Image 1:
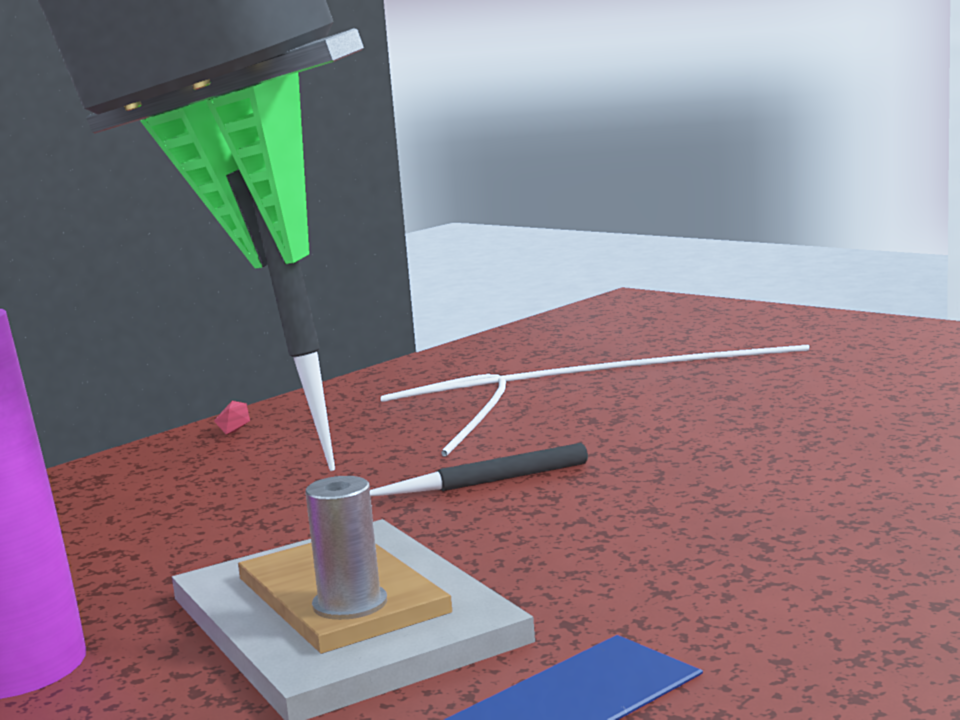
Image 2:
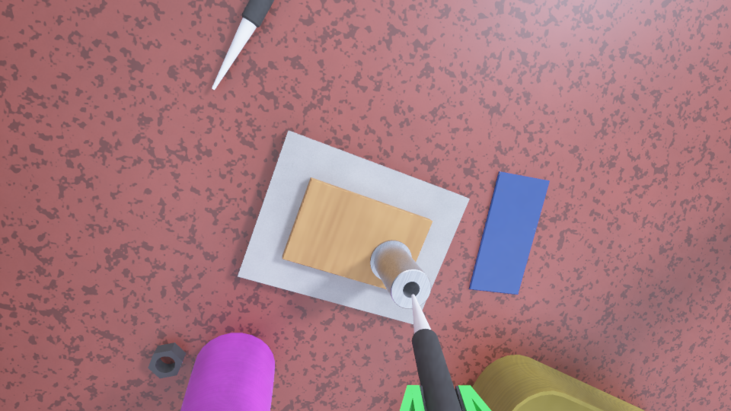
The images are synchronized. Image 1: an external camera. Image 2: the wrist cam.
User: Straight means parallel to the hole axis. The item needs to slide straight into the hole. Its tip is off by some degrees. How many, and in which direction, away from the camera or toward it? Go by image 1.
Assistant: 8 degrees, toward the camera.

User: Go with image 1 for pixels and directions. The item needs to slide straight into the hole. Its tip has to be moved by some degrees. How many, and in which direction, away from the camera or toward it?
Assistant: 8 degrees, away from the camera.

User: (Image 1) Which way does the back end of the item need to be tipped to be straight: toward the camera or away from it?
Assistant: The back end needs to be tipped toward the camera.

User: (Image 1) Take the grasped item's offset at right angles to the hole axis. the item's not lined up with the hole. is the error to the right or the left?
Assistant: to the left

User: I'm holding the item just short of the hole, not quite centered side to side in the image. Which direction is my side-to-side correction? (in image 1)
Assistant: Rightward.

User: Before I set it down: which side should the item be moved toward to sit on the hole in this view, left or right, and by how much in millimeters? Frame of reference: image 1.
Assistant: Right, 0.9 millimeters

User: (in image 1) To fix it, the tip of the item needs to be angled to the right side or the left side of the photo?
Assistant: It needs to be angled to the left side.

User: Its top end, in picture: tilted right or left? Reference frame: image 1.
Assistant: left

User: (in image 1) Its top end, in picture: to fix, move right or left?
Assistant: right
